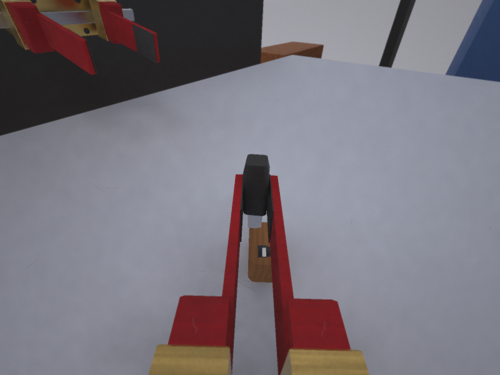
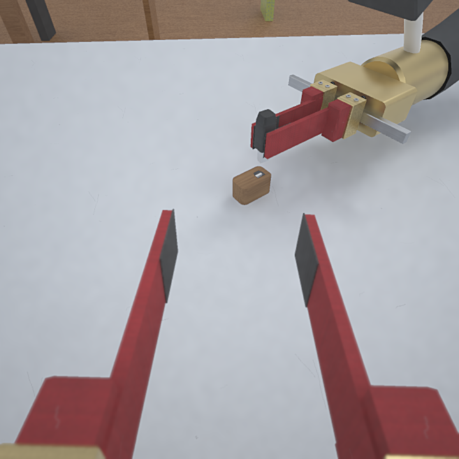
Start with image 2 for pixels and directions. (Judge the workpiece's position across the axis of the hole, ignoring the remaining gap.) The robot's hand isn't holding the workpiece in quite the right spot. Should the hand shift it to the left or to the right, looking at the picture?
It should shift it to the left.
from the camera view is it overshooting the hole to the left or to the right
to the right
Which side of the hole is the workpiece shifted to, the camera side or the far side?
The camera side, 7.2 mm.
